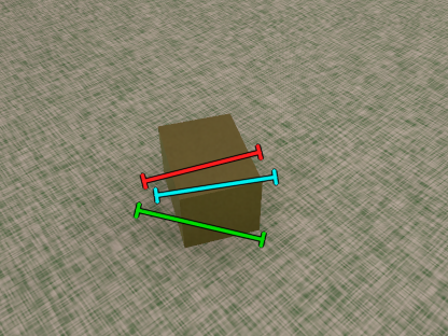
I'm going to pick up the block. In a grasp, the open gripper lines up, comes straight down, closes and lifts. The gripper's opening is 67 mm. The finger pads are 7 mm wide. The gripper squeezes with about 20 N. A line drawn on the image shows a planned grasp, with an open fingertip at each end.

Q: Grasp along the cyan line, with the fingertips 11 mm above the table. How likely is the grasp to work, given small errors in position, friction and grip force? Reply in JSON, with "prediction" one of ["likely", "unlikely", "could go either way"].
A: {"prediction": "likely"}
